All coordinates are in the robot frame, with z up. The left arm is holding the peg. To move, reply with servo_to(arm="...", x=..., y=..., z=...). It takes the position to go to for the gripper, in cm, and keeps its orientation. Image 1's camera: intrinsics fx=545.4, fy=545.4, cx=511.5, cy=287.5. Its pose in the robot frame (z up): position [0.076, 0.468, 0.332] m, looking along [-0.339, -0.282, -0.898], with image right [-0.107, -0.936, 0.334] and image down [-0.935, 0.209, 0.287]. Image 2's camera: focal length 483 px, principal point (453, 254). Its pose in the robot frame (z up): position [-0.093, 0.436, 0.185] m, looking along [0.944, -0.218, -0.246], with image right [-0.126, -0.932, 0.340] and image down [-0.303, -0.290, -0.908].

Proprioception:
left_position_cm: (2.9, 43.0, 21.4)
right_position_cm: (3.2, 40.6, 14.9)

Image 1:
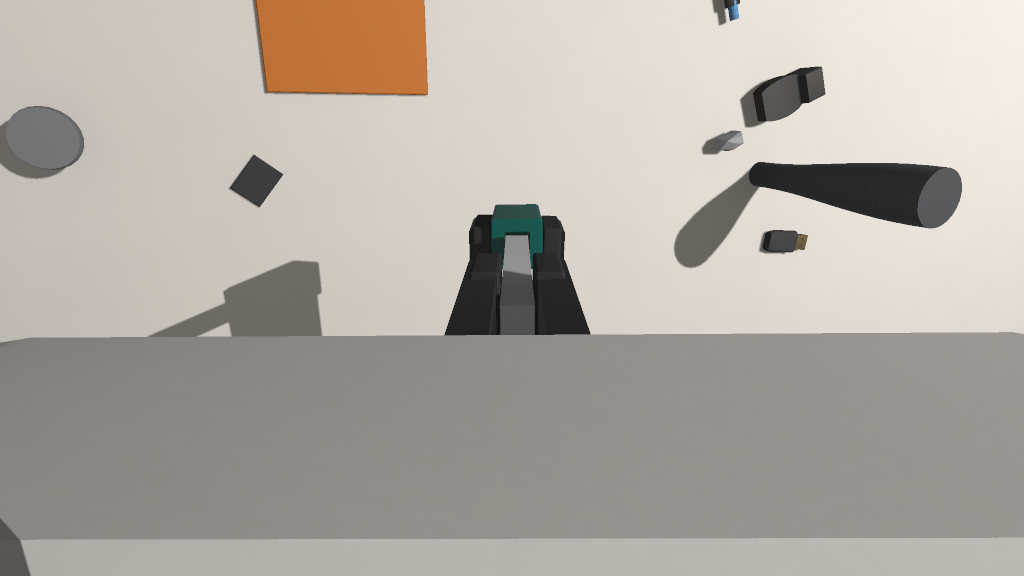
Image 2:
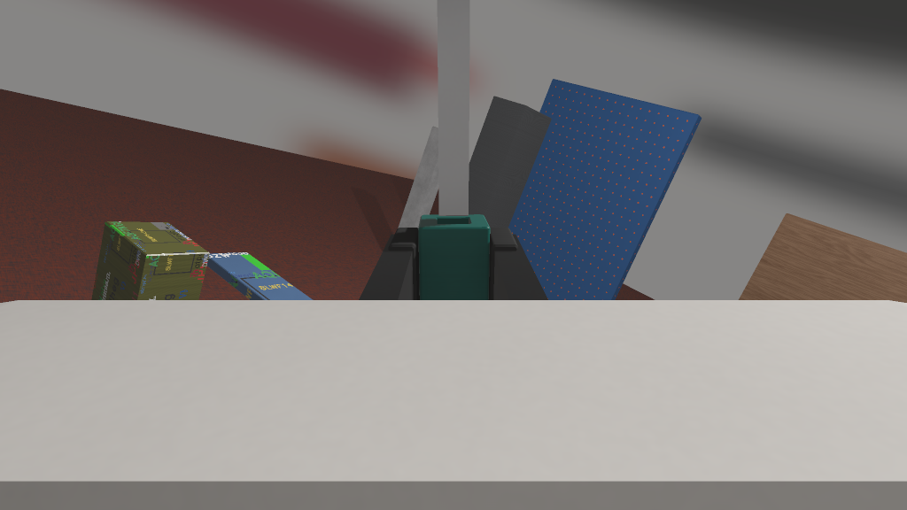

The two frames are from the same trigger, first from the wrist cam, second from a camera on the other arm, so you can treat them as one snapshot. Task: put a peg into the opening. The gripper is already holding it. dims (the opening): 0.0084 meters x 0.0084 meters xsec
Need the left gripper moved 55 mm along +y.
servo_to(arm="left", x=2.9, y=48.5, z=21.4)
